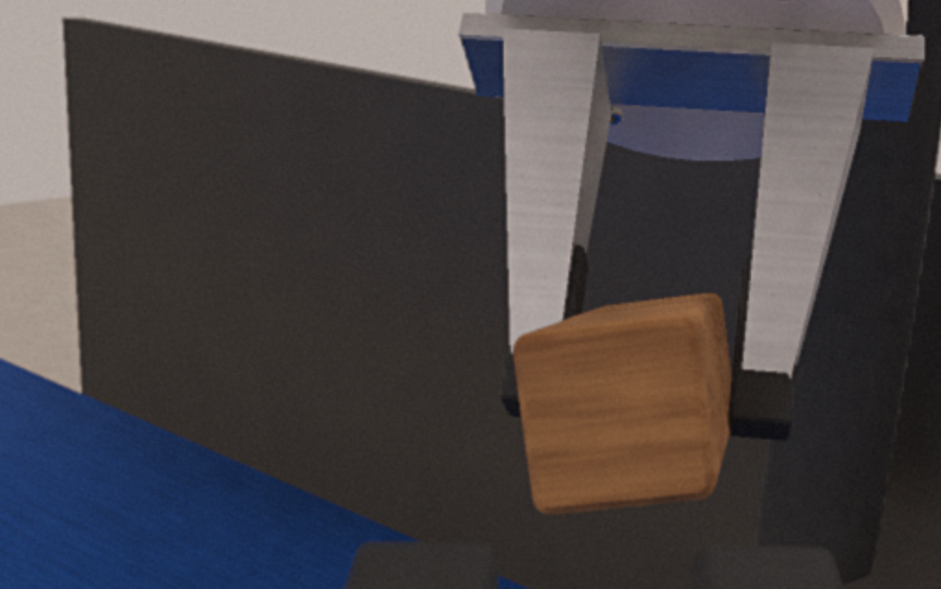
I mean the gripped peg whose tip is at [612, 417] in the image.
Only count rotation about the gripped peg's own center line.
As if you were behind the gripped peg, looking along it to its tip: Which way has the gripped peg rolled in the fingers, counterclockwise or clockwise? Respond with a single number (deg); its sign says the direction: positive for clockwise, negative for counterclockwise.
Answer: 12
